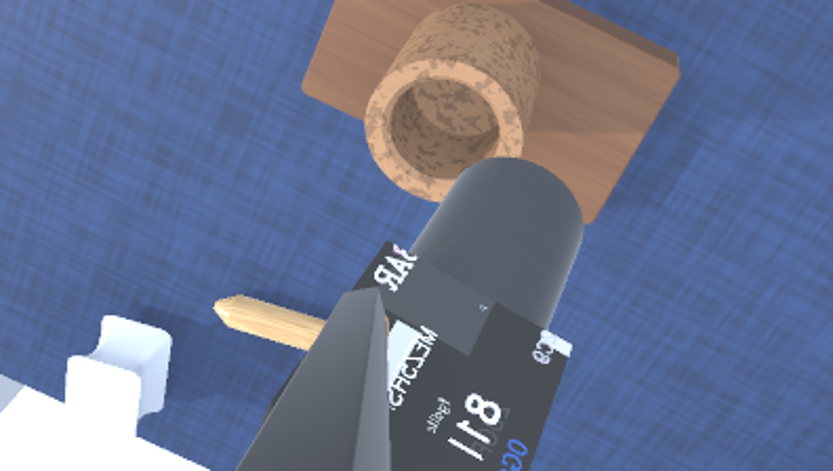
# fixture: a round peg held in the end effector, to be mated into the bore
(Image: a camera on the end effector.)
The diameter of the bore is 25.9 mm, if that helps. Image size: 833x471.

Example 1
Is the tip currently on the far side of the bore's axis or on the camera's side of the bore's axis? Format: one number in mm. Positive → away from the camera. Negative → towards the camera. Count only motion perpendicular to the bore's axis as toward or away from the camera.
-12.8

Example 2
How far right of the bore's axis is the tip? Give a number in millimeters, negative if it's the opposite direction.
19.6

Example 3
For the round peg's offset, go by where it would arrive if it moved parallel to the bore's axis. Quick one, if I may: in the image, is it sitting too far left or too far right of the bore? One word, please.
right

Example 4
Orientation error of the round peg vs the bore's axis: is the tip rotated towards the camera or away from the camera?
Towards

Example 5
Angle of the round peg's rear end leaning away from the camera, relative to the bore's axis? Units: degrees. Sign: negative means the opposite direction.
5
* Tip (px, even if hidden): (518, 212)
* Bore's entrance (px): (443, 133)
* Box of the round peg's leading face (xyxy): [463, 161, 575, 260]
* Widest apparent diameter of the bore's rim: 113 px
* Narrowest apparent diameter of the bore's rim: 98 px
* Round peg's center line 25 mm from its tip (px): (473, 297)
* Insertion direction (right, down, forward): [0.12, -0.39, 0.91]
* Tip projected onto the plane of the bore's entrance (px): (541, 114)
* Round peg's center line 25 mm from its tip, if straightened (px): (498, 295)
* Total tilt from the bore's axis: 9 degrees
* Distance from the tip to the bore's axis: 23.5 mm
